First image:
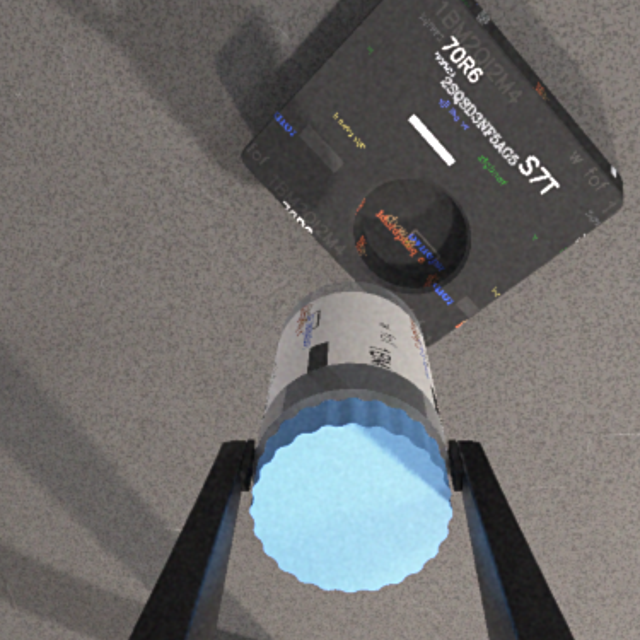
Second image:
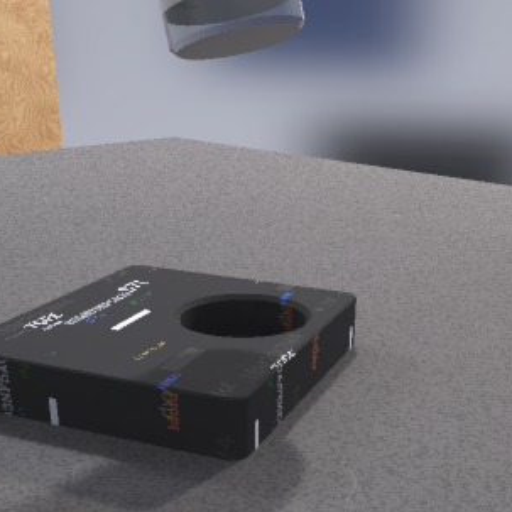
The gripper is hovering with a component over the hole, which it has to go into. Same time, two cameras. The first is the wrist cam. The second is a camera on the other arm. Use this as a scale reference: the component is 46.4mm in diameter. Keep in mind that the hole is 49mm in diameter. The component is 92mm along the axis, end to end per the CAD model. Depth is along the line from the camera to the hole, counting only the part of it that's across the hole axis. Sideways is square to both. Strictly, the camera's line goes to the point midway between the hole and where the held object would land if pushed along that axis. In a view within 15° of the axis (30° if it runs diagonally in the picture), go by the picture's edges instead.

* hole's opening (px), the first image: [408, 237]
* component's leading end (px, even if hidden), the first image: [351, 347]
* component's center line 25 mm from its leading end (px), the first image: [351, 380]
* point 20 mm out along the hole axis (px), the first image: [398, 256]
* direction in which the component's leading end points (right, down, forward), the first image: [0.00, -0.42, 0.91]
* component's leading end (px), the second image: [238, 42]
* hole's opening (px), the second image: [243, 314]
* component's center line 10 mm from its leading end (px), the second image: [231, 11]
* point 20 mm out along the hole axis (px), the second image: [242, 263]
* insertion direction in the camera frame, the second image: [-0.02, 0.91, 0.42]
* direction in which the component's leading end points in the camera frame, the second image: [0.20, 0.95, 0.24]
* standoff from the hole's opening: 95.4 mm
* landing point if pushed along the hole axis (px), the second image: [240, 313]
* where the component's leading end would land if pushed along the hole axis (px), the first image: [410, 236]
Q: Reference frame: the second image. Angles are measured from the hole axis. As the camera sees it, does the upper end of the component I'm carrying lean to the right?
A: No
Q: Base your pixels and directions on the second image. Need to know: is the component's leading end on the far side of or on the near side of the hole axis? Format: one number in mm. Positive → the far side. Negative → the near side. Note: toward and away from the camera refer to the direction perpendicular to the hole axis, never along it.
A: 0.9
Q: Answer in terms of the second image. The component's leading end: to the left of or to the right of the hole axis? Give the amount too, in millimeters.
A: 0.8 mm left
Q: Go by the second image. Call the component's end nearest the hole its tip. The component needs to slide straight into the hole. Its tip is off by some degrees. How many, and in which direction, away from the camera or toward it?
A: 12 degrees, toward the camera.
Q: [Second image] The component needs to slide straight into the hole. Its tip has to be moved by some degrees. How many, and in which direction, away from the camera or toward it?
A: 12 degrees, away from the camera.
